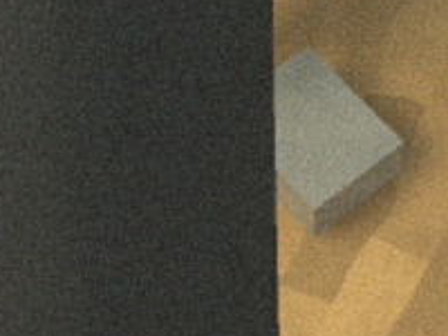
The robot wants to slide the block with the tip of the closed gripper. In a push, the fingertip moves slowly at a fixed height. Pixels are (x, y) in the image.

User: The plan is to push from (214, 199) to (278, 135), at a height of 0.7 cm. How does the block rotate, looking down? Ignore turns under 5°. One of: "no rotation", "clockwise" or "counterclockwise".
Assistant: clockwise
